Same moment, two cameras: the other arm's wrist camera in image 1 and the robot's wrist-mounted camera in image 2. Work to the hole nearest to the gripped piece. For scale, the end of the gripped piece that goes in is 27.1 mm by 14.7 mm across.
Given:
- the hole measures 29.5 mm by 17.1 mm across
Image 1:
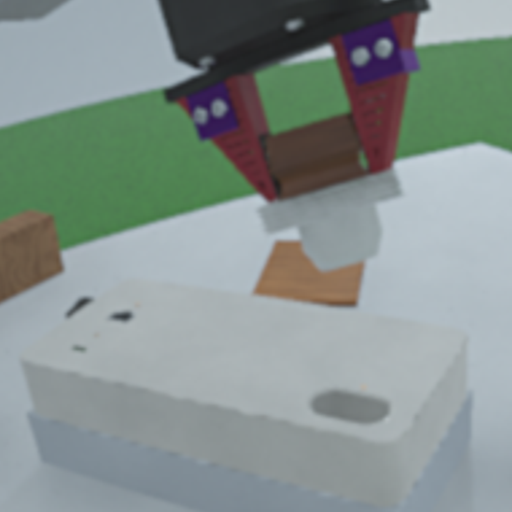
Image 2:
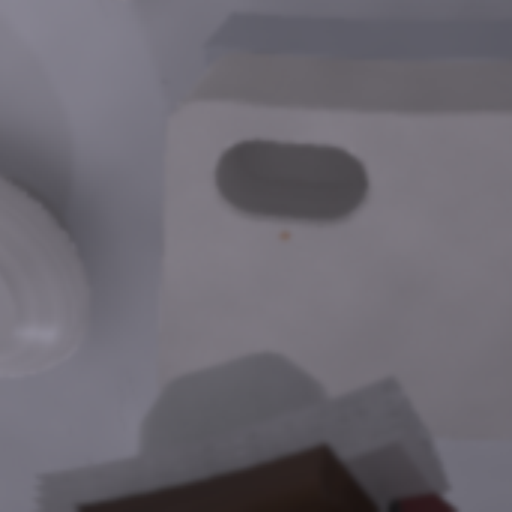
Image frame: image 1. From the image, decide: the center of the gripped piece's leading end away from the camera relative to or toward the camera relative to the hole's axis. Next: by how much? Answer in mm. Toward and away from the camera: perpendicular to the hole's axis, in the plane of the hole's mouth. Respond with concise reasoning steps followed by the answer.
Image 1: tip at (350, 262), hole at (349, 405)
Image 2: tip at (229, 384), hole at (289, 183)
Let g be the gap along the axis, d the offset away from image 1's camera, and s the offset to the right in image 1
s ≈ 2.9 mm
In image 1 it looks 47.2 mm out along the axis: 0.83 g + 0.55 d = 47.2
In image 2 it looks 3.9 mm across the axis (right is positive): 0.65 d - 0.76 s = 3.9
Solving: g = 50.6 mm, d = 9.4 mm
Answer: away, 9.4 mm
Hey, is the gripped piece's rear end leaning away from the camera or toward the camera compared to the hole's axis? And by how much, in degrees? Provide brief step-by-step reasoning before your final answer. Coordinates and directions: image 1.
If it were straight, the gripped piece would be seen about 67° from end-on
It's seen about 83° from end-on
Its rear end leans 83 - 67 = 16° away from the camera, so its tip points toward the camera
Answer: away, 16°
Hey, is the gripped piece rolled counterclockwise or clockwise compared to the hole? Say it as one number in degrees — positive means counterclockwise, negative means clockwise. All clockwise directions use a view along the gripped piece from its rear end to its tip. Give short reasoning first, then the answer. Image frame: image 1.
Across its tip, its midline runs from (321, 270) to (378, 254)
Matched to the hole, that would run from (325, 268) to (375, 256)
So it's rolled about 25° counterclockwise
Answer: 25
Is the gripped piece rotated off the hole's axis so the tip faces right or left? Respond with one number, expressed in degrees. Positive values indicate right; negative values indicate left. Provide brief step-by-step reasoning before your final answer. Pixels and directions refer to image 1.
Tip at (350, 262)
30 mm back along its center line: (324, 176)
If it were straight, that would be at (345, 176)
The difference has a component of 21.3 px left
At about 3.12 px/mm, that's 21.3 / 3.12 = 6.8 mm
Its rear end leans asin(6.8 / 30) = 13° that way, so its tip points right
Answer: 13
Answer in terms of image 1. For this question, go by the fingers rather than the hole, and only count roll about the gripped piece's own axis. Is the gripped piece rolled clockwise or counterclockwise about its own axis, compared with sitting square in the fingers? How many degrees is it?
counterclockwise, 25°
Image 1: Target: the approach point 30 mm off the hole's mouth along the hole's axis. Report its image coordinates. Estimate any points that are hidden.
(345, 330)
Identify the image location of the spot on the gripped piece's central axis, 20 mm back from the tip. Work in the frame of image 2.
(240, 489)
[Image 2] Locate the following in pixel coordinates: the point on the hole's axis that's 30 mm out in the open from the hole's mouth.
(255, 264)
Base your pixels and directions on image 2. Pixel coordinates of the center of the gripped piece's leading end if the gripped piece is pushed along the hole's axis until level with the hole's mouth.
(293, 225)
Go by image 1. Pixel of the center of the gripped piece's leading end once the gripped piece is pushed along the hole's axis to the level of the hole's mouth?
(356, 390)
